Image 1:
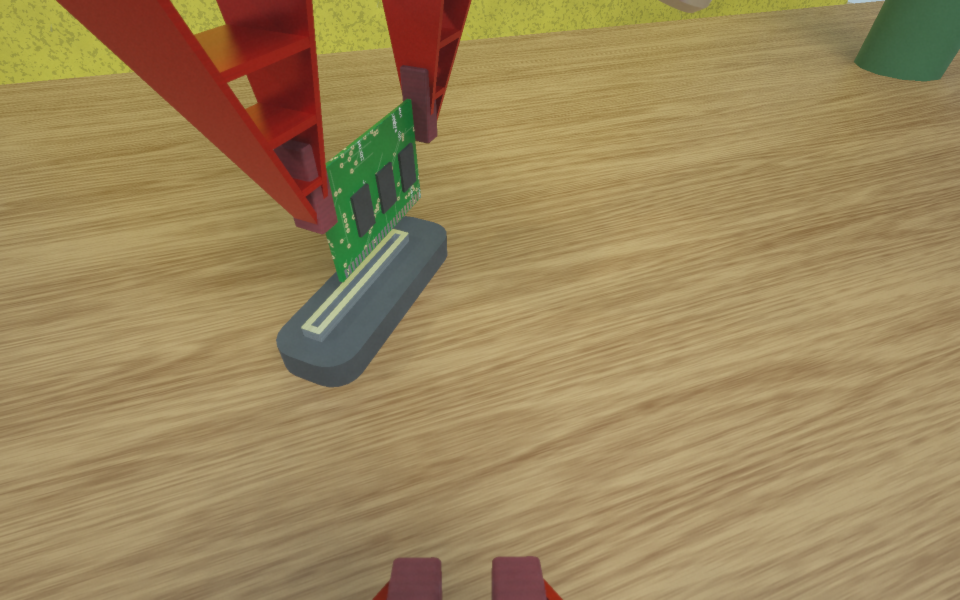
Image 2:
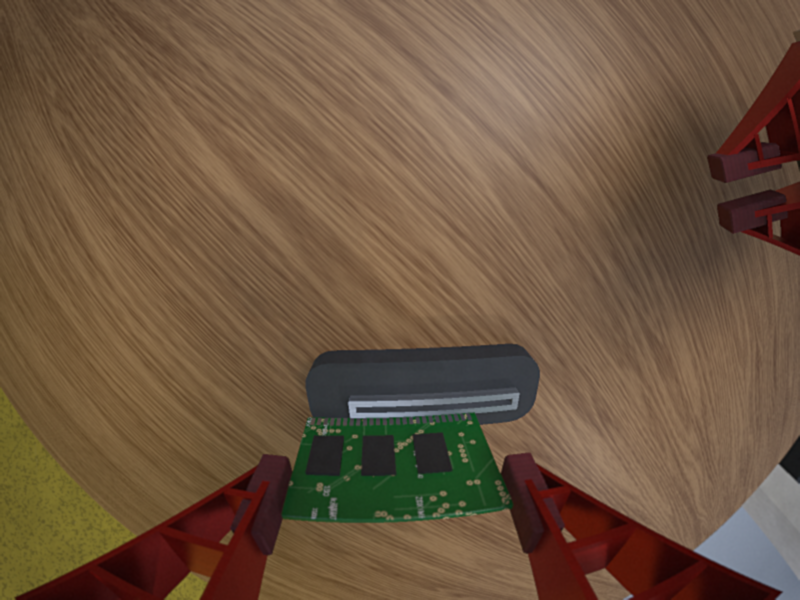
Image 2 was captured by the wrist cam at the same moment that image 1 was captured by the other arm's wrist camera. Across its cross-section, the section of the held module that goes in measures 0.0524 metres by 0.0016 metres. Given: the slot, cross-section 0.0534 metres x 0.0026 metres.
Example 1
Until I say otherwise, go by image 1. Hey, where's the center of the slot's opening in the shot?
(360, 275)

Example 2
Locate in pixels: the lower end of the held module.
(384, 235)

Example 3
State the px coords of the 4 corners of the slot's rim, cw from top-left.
(395, 233), (401, 234), (317, 327), (310, 325)

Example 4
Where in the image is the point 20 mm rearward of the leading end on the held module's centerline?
(375, 187)

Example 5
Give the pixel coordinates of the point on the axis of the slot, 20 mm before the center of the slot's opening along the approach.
(351, 227)

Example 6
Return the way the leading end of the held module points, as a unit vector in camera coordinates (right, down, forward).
[0.01, 0.69, 0.72]

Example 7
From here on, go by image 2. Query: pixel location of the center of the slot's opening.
(435, 407)

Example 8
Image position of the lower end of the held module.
(391, 418)

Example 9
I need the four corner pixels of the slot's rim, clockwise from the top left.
(355, 406), (512, 398), (511, 404), (356, 413)

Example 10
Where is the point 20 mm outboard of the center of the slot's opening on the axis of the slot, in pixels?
(443, 447)

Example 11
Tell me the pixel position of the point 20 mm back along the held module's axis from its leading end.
(394, 464)

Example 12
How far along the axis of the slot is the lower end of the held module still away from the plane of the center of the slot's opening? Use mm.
8 mm

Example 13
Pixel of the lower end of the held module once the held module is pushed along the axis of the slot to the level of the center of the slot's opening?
(391, 404)

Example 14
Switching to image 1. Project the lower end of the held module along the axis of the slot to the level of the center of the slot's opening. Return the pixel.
(386, 252)

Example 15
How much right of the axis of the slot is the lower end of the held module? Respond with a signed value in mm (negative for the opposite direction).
10

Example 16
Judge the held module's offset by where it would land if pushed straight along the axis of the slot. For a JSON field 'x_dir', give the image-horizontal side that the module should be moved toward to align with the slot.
left

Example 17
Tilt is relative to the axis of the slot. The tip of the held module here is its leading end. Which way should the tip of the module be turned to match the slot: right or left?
Left

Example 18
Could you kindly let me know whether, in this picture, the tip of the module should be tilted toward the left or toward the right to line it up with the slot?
The tip should be tilted toward the left.

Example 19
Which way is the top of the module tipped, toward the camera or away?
toward

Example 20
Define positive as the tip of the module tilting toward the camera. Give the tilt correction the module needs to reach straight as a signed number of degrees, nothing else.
2

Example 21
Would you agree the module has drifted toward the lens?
No

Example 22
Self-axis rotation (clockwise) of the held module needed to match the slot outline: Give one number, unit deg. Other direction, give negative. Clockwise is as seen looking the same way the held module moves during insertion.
-2
